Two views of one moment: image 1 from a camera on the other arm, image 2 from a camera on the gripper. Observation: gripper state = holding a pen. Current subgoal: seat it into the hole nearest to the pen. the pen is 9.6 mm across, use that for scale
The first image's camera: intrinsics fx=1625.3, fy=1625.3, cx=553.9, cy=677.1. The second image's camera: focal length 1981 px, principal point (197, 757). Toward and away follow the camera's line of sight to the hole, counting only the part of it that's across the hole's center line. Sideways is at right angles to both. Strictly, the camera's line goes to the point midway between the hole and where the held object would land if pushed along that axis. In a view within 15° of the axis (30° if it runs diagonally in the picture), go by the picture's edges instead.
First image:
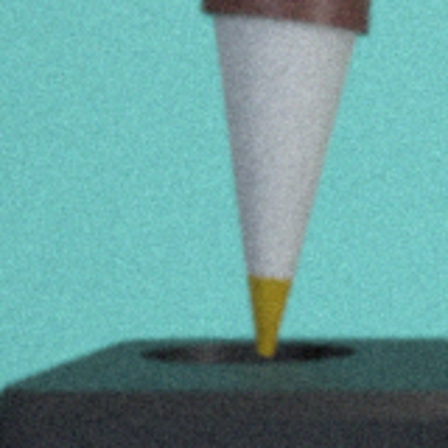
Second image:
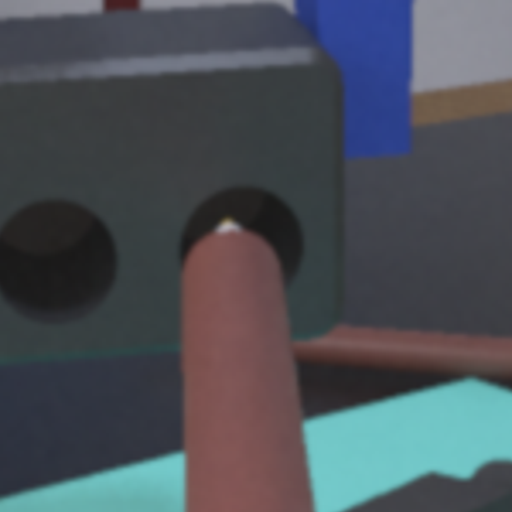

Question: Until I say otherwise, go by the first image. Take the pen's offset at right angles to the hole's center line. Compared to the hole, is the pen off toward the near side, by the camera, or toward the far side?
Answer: Toward the near side, 3 mm.
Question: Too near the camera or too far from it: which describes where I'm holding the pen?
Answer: Too near the camera.
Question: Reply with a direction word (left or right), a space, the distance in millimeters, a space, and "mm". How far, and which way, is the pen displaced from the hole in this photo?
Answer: right 1 mm
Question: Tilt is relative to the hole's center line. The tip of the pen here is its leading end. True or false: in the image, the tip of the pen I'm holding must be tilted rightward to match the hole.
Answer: True
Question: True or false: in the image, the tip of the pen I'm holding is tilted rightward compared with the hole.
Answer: False
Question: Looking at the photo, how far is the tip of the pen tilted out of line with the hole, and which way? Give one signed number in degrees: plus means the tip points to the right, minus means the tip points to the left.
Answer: -6°
